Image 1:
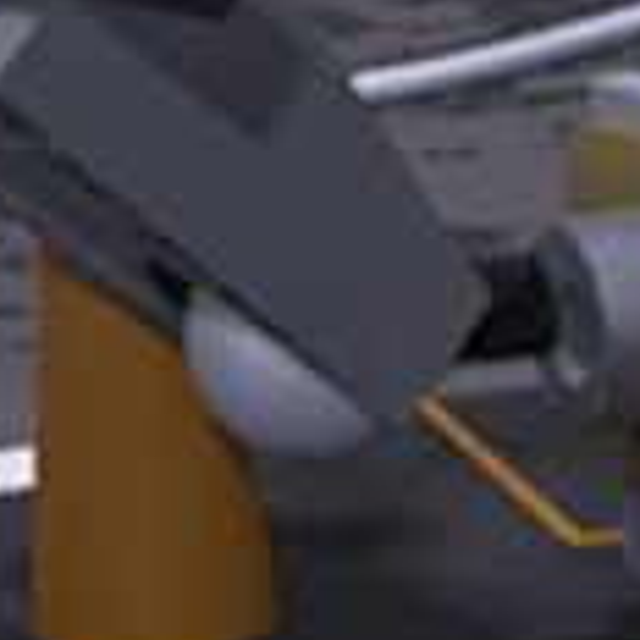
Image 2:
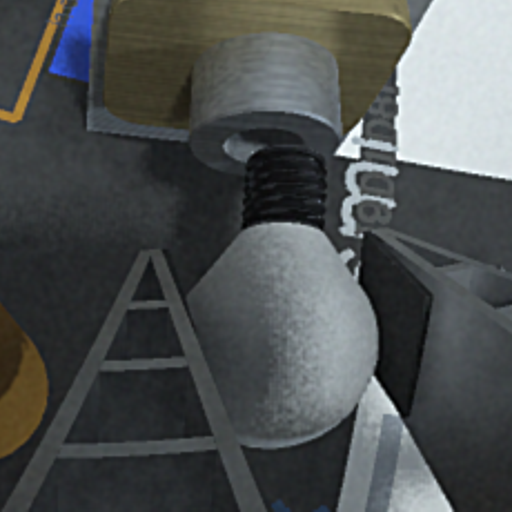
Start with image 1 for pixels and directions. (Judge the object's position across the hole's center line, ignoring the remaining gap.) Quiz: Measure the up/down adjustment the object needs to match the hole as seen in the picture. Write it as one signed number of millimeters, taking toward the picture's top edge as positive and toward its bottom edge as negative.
-3.0 mm

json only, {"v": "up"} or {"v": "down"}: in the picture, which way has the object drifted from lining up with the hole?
{"v": "up"}

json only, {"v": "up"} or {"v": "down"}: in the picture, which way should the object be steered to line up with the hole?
{"v": "down"}

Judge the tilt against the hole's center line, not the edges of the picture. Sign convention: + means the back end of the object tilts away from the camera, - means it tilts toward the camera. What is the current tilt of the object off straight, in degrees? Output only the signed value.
+2

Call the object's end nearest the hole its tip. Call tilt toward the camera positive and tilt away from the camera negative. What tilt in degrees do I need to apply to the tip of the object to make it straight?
-2°

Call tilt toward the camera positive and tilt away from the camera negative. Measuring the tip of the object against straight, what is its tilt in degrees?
+2°

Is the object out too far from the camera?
No

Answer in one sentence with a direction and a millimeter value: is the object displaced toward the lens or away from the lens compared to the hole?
It is displaced 3.3 mm toward the lens.
